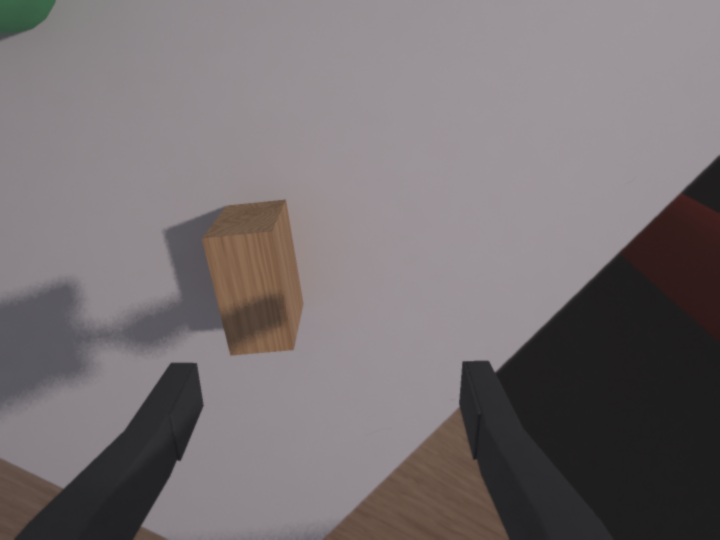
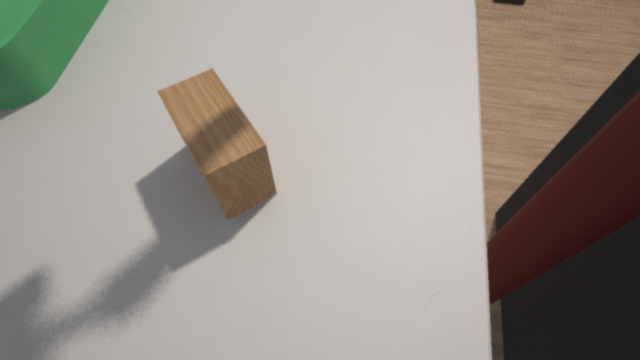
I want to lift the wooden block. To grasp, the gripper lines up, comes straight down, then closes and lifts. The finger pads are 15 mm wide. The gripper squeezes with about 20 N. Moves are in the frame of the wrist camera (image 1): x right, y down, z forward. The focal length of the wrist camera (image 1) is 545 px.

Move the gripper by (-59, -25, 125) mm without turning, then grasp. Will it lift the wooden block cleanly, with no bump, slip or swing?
Yes

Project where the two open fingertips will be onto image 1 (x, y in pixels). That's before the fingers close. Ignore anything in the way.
(156, 285) and (301, 284)

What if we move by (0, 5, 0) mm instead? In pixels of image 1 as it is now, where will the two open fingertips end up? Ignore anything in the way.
(200, 401) and (460, 400)

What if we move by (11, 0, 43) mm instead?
(263, 360) and (467, 358)
